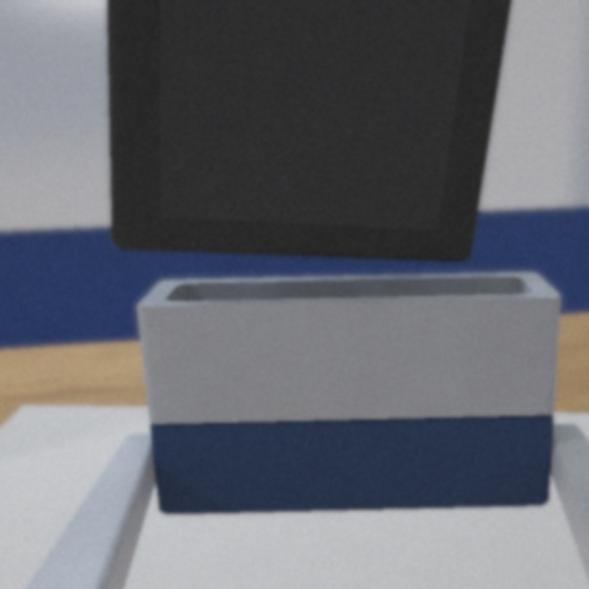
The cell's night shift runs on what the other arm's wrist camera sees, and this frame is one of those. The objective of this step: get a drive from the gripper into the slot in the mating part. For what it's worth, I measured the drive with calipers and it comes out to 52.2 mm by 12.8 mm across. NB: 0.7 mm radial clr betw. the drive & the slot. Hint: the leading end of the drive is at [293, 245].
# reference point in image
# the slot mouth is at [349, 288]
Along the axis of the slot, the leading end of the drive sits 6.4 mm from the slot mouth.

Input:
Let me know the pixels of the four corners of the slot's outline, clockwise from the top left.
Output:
[178, 283], [518, 276], [535, 293], [162, 301]

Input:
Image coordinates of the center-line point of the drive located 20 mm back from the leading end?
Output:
[303, 103]

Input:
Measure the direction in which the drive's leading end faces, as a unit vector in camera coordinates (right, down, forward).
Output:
[-0.10, 0.88, 0.46]

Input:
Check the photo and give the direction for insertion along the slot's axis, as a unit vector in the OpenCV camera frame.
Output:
[0.02, 0.93, 0.36]

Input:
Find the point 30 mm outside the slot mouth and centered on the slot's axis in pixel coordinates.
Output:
[344, 72]

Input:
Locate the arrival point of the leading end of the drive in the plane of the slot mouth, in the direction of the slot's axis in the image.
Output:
[295, 289]

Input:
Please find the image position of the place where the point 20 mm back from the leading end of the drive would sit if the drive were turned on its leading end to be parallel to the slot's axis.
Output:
[287, 101]

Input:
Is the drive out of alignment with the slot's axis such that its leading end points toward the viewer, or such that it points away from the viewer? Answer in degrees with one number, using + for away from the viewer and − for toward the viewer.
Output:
+7

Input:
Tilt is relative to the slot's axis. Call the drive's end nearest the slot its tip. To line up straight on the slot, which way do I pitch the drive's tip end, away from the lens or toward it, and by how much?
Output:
Toward the lens, 7°

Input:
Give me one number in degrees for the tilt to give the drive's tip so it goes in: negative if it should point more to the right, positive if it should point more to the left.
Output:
-7°

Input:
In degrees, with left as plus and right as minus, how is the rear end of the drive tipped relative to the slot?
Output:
-7°

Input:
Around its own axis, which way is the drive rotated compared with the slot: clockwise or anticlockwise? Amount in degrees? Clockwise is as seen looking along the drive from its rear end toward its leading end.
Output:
12° anticlockwise

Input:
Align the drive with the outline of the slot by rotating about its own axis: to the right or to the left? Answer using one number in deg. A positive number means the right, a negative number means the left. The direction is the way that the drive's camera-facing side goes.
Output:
-12

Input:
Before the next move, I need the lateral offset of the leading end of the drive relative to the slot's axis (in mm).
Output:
8.0
